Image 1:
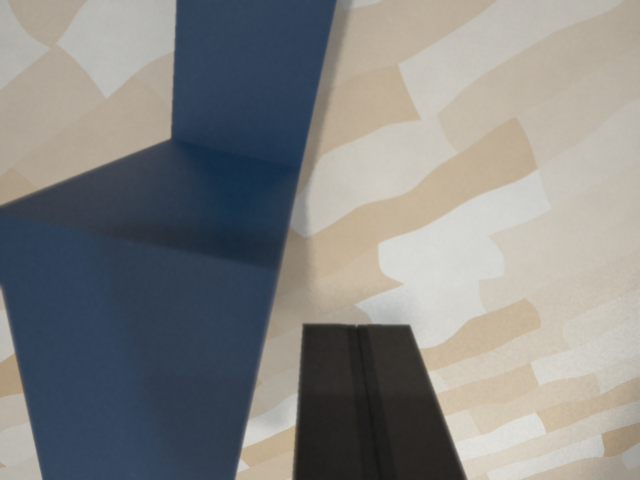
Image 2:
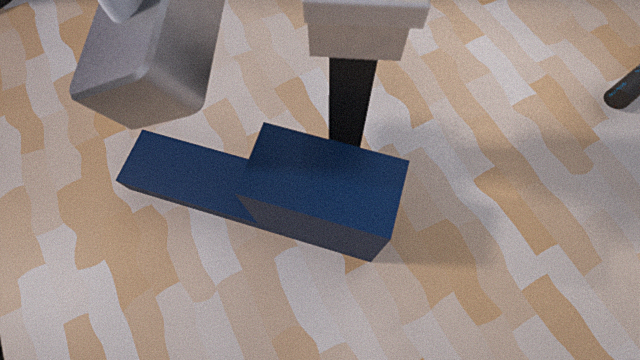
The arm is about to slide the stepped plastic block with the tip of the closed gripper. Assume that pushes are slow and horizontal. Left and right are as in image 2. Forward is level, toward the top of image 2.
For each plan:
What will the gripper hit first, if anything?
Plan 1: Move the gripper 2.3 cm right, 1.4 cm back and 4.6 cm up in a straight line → Nothing
